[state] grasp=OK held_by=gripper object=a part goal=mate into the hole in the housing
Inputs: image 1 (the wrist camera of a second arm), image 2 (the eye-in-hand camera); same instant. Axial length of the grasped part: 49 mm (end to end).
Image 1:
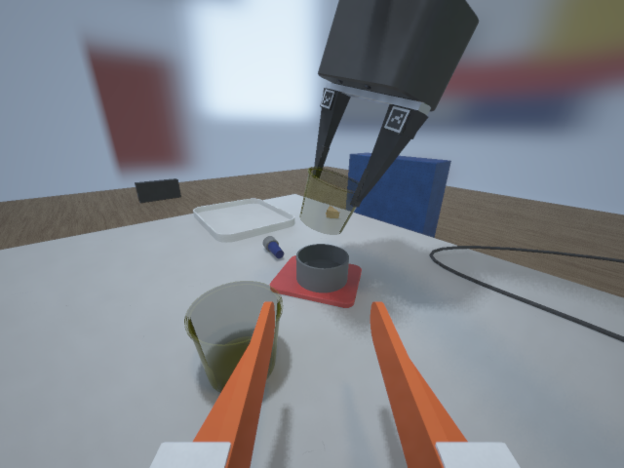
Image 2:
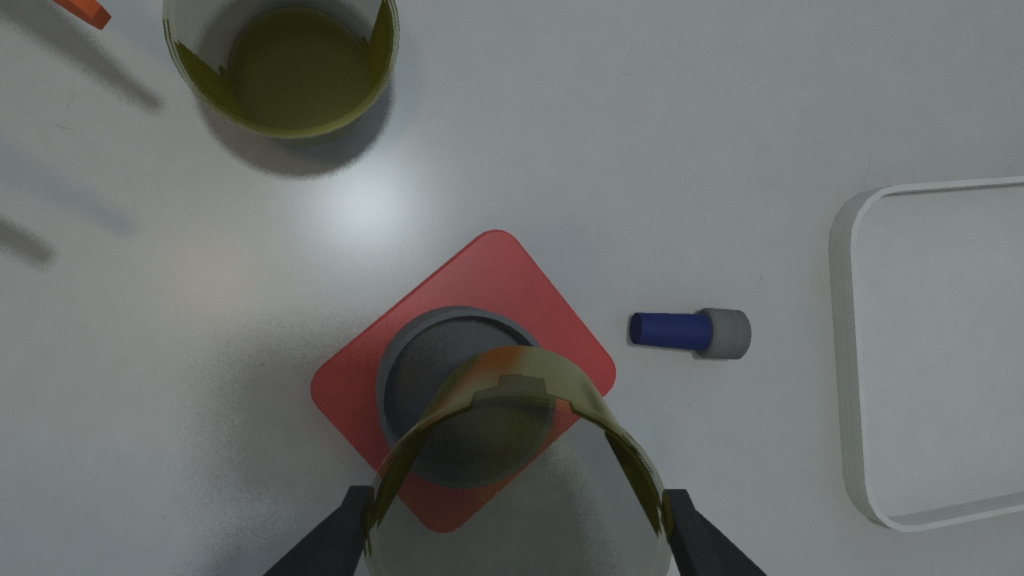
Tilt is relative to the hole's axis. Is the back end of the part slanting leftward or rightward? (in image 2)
It slants leftward.
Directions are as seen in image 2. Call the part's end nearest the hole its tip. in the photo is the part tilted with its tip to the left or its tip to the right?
right
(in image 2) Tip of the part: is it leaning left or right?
Right.
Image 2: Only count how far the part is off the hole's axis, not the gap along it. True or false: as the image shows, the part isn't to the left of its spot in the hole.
True
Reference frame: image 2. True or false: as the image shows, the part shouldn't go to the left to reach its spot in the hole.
False
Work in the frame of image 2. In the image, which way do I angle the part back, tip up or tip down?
Tip down
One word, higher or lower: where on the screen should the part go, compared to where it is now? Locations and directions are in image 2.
higher
